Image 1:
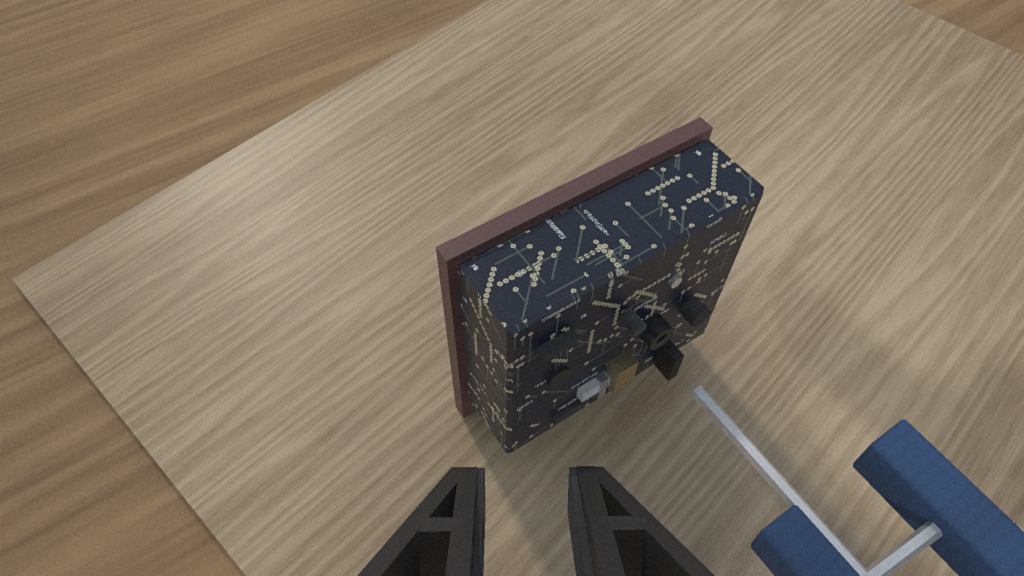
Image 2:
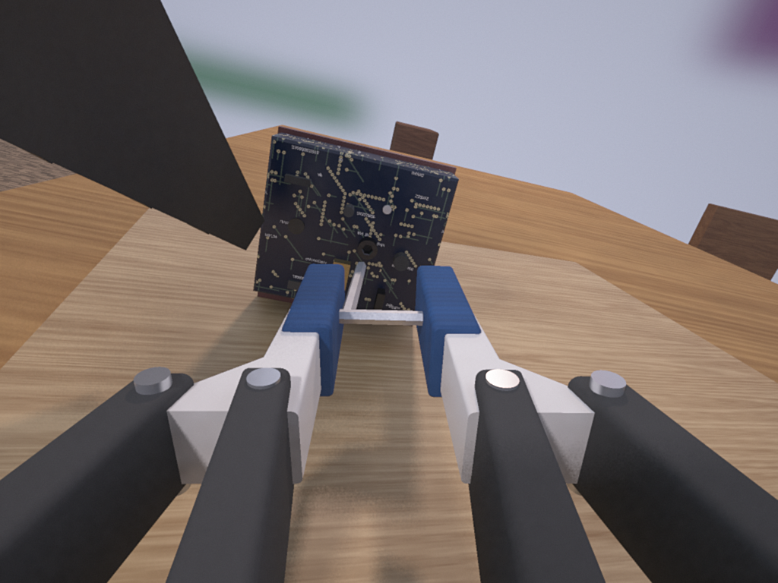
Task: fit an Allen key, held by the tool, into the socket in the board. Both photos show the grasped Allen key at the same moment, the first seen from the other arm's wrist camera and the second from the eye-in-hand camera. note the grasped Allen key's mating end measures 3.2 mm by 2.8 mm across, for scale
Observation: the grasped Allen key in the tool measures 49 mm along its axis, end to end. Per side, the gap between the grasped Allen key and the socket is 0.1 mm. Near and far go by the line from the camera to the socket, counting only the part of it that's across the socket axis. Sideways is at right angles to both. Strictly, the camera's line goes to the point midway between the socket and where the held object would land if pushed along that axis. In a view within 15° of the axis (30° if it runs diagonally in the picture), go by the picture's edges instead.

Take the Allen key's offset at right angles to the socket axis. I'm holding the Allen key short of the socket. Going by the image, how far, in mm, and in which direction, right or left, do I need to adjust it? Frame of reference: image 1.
1.9 mm, right

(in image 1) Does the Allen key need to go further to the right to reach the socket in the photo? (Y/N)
Y

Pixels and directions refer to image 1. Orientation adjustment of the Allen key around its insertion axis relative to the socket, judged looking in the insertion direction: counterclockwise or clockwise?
clockwise

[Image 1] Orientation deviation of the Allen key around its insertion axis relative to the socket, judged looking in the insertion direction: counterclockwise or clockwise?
counterclockwise

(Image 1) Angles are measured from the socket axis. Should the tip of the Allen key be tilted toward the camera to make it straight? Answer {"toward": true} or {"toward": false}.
{"toward": true}

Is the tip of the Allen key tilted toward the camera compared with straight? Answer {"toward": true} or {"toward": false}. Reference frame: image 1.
{"toward": false}

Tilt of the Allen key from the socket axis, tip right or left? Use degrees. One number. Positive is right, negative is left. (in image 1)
0

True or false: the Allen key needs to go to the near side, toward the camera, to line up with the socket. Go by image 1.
True

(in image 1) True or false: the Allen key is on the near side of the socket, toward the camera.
False
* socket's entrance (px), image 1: (662, 339)
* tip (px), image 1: (695, 389)
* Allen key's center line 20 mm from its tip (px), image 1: (759, 461)
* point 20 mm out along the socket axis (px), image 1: (722, 406)
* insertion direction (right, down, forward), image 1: [-0.55, -0.68, 0.48]
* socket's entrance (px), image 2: (367, 250)
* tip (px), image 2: (361, 265)
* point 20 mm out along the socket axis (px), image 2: (366, 269)
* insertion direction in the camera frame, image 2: [-0.02, -0.39, 0.92]
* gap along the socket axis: 0.0134 m
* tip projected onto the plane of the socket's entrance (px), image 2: (362, 253)
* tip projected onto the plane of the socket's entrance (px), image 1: (656, 345)
